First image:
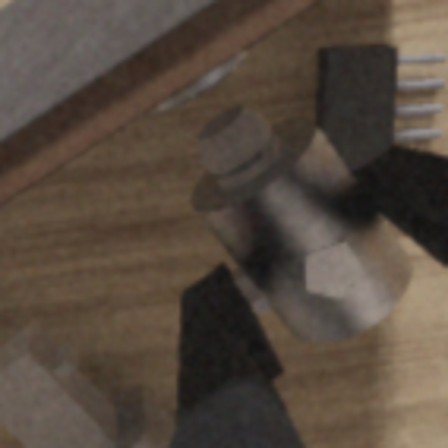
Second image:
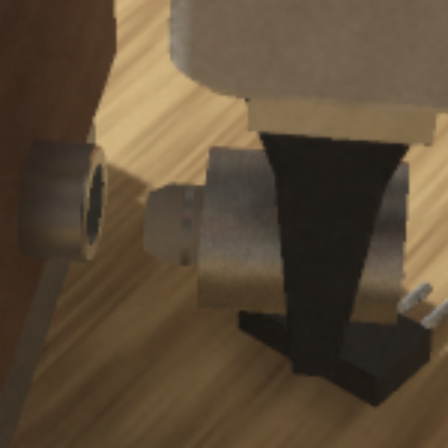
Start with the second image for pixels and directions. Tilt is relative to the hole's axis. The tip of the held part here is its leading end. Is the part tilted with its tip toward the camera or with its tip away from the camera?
It's tilted 5° with its tip toward the camera.
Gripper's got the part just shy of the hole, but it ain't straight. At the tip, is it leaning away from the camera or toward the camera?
Toward
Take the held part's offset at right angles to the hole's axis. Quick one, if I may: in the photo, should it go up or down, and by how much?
Up, 2 mm
